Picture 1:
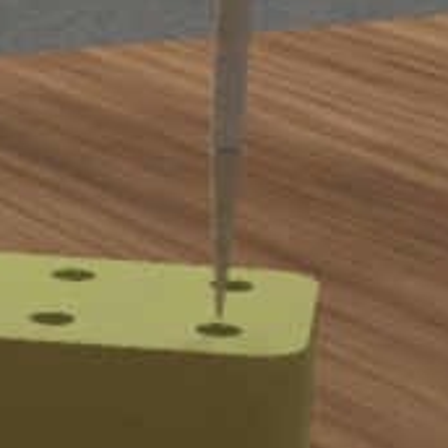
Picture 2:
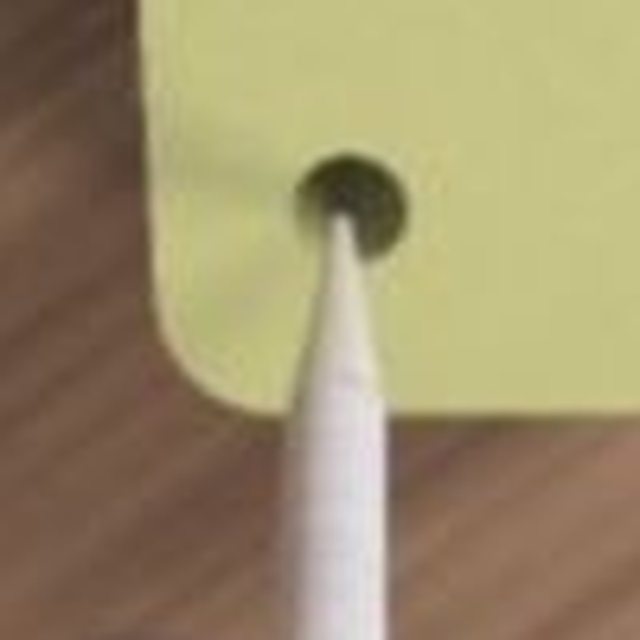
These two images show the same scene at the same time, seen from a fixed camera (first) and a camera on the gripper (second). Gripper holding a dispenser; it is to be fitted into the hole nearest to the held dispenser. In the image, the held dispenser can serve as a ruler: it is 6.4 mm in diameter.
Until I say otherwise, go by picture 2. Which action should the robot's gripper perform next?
It's lined up and straight, so guide it straight in.
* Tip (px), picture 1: (219, 318)
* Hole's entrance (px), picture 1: (219, 330)
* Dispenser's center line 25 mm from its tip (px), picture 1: (225, 190)
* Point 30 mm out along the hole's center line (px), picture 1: (226, 177)
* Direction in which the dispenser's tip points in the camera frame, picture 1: [-0.01, 0.97, 0.25]
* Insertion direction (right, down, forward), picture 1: [-0.01, 0.97, 0.26]
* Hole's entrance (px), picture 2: (349, 210)
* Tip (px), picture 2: (339, 223)
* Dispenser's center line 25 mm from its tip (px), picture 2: (336, 366)
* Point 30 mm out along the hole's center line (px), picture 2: (345, 382)
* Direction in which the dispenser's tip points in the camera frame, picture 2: [-0.06, -0.51, 0.86]
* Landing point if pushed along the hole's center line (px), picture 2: (340, 209)
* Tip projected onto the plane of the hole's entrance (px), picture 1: (218, 331)

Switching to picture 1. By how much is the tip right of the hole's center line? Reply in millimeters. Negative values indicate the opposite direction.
-0.1
